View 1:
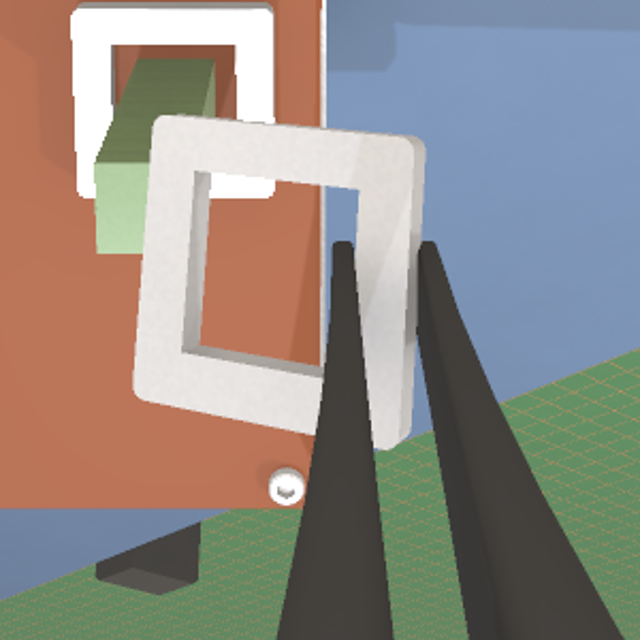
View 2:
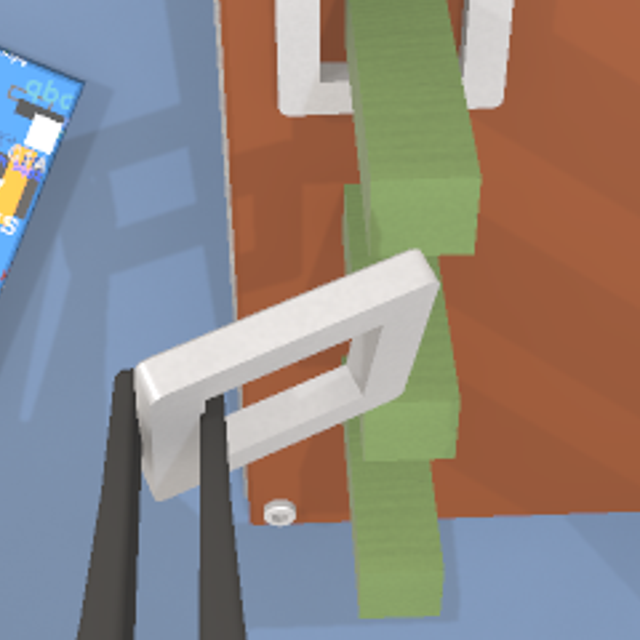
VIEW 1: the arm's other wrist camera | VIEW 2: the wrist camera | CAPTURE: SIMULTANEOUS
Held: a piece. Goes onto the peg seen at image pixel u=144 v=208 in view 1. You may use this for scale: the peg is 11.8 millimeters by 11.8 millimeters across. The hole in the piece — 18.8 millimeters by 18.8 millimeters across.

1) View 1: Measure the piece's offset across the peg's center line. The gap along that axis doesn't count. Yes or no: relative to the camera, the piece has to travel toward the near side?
No
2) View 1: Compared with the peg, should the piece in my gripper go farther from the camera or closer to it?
It should go farther from the camera.
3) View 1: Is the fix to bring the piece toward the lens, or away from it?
Away from the lens, 5 mm.
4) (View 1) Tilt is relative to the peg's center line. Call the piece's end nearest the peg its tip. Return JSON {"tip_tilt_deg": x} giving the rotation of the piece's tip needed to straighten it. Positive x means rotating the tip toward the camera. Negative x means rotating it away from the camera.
{"tip_tilt_deg": 15}
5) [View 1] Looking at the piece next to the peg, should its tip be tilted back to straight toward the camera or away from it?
Its tip should be tilted back toward the camera.
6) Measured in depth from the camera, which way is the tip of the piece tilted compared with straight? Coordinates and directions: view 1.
Away from the camera
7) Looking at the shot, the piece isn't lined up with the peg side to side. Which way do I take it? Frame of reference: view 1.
Left
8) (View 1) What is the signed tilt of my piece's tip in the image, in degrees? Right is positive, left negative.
26°
